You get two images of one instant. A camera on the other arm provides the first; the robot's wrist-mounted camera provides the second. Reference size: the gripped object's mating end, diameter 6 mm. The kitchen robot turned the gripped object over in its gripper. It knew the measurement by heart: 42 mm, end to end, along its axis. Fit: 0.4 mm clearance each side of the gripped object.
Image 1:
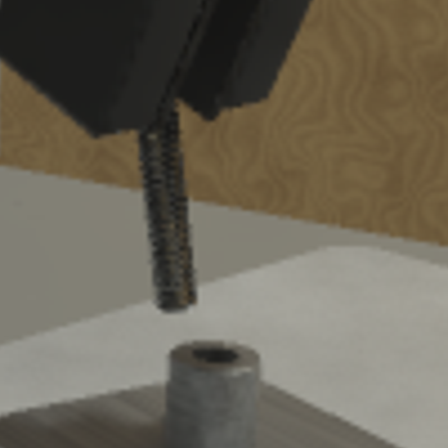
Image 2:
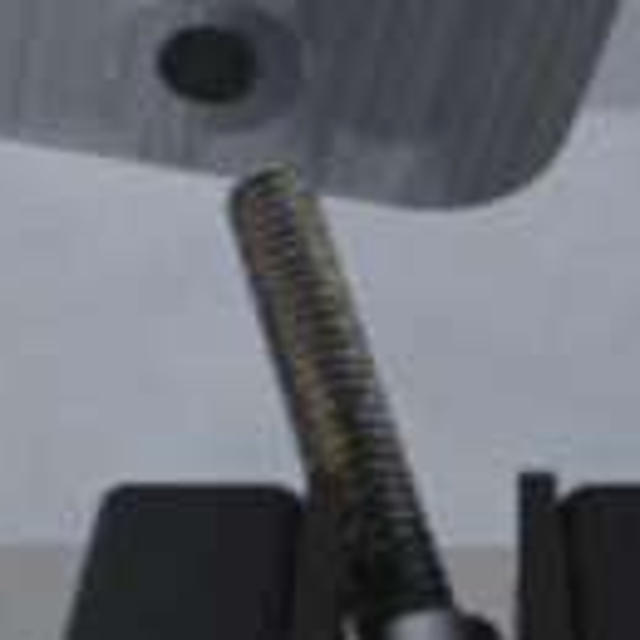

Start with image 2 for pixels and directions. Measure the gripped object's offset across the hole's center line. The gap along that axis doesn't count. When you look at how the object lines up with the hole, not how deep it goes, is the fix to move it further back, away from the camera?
No

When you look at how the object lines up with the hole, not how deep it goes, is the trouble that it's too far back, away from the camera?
Yes

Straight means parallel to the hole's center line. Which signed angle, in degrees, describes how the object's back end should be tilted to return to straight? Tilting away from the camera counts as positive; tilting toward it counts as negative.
+3°

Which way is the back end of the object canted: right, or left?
It's canted right.
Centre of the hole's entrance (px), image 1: [215, 355]
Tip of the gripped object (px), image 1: [176, 304]
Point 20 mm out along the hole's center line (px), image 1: [226, 217]
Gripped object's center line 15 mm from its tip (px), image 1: [166, 208]
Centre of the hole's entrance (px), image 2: [208, 65]
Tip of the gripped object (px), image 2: [268, 195]
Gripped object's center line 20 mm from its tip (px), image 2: [343, 428]
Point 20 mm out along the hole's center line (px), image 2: [184, 295]
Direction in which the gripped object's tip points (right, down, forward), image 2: [-0.26, -0.68, 0.68]
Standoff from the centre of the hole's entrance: 7.2 mm
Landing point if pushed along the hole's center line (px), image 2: [274, 117]
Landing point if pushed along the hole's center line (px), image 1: [173, 353]

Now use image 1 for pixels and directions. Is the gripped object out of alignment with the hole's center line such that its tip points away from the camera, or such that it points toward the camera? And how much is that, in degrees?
Away, 13°

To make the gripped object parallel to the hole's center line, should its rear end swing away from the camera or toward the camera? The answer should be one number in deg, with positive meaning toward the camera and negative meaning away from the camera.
-13
